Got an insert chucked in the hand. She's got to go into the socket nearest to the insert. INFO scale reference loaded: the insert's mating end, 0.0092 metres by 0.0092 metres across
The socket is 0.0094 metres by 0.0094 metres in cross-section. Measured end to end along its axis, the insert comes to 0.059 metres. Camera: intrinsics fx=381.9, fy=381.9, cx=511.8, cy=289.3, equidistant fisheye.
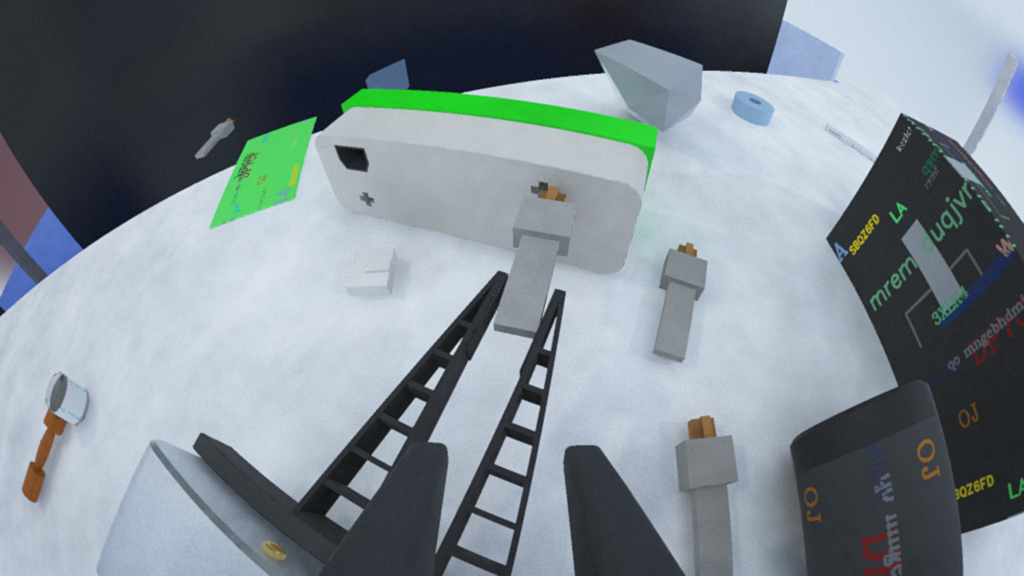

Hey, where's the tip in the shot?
(553, 195)
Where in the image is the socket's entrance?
(542, 191)
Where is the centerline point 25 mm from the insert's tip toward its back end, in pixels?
(540, 243)
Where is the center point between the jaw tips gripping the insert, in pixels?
(531, 286)
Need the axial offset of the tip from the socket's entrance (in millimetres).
0.6 mm
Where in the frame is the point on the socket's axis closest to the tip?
(542, 192)
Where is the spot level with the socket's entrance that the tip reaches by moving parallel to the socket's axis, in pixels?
(553, 194)
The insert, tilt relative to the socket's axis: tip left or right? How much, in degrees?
left, 6 degrees
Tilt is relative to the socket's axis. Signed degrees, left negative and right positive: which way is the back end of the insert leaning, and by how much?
+6°
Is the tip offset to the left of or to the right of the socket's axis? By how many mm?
right, 4.2 mm
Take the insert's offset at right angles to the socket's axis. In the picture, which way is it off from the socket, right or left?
right
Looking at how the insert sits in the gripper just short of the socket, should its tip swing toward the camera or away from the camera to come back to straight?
Its tip should swing 2° toward the camera.
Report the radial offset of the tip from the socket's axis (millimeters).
4.3 mm
